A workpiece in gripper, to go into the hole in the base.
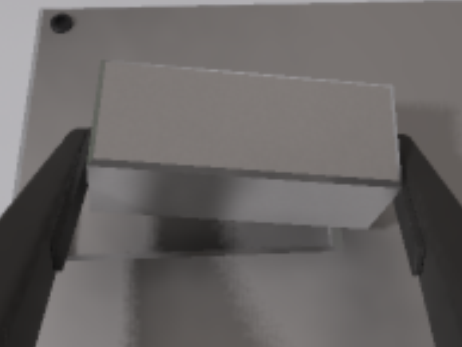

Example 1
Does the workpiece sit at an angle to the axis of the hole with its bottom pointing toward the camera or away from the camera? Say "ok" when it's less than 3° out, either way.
Away

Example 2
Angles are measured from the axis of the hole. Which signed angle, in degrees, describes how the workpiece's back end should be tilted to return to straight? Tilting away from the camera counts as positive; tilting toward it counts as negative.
+4°
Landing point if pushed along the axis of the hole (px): [232, 194]
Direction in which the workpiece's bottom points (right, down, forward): [-0.16, 0.50, 0.85]
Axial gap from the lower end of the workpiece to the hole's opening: 8.4 mm
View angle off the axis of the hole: 25°

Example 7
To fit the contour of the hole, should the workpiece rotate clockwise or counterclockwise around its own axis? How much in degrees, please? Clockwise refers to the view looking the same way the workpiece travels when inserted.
Counterclockwise, 3°

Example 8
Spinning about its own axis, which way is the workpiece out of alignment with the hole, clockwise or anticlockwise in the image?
It's out clockwise.
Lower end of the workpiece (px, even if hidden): [232, 173]

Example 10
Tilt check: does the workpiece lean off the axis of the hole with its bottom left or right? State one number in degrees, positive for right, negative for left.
-7

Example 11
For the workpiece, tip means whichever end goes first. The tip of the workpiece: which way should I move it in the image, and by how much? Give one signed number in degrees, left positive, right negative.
-7°
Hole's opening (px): [196, 196]
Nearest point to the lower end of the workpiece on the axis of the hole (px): [194, 175]
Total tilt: 8°
